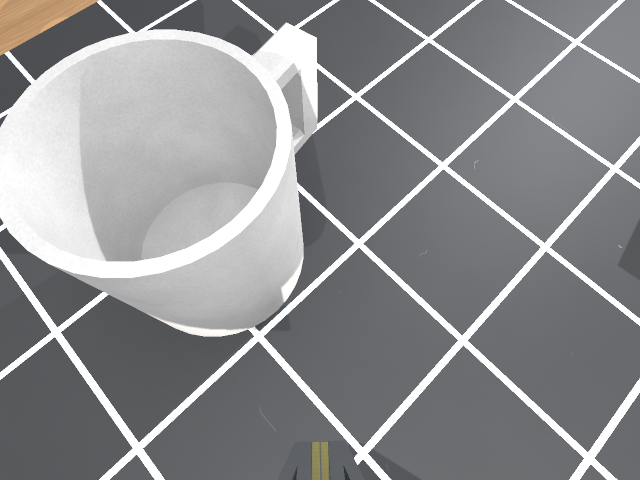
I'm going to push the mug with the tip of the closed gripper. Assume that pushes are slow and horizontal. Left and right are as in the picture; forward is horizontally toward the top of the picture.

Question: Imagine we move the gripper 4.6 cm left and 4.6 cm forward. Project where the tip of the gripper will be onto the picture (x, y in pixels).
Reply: [171, 281]

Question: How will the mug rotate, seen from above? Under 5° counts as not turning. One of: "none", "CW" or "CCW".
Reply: CW
